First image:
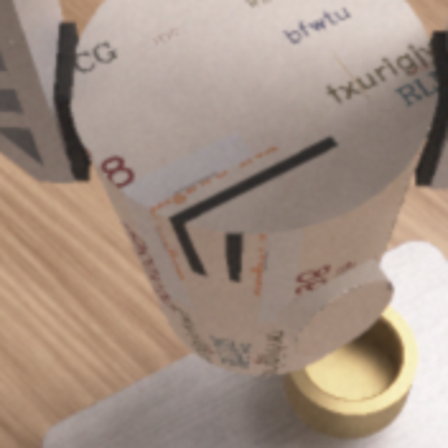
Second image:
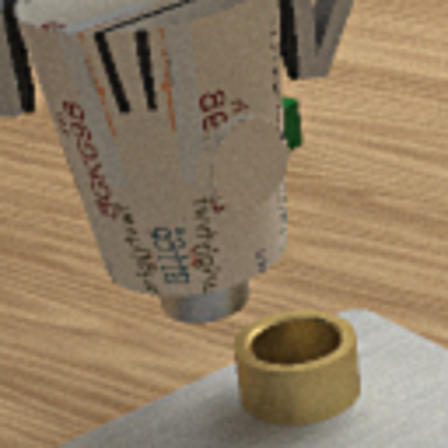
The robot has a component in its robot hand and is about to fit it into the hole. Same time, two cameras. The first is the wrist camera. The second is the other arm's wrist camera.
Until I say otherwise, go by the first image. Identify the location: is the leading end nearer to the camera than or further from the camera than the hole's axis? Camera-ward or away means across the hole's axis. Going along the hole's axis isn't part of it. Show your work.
The first image: leading end at x=265, y=311, hole at x=352, y=352
The second image: leading end at x=206, y=302, hole at x=294, y=339
Let g be the gap along the axis, d the offset away from the first image's camera, and s the offset to the right in the first image
s ≈ -14.1 mm
In the first image it looks 3.6 mm out along the axis: 0.44 g + 0.89 d + 0.08 s = 3.6
In the second image it looks 7.9 mm out along the axis: 0.87 g + 0.49 d - 0.02 s = 7.9
Solving: g = 8.0 mm, d = 1.4 mm
So: Further

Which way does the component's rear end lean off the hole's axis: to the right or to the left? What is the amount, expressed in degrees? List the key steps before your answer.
Leading end at x=265, y=311
50 mm back along its center line: x=255, y=103
If it were straight, that would be at x=271, y=104
The difference has a component of 16.5 px to the left
At about 8.87 px/mm, that's 16.5 / 8.87 = 1.9 mm
Its rear end leans asin(1.9 / 50) = 2° that way, so its leading end points to the right
So: Left, 2°
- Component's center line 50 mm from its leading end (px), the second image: x=151, y=16
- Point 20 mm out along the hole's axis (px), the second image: x=282, y=234
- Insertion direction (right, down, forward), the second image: [0.06, 0.84, 0.54]
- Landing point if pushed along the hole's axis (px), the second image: x=212, y=344
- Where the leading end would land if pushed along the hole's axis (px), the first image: x=264, y=335
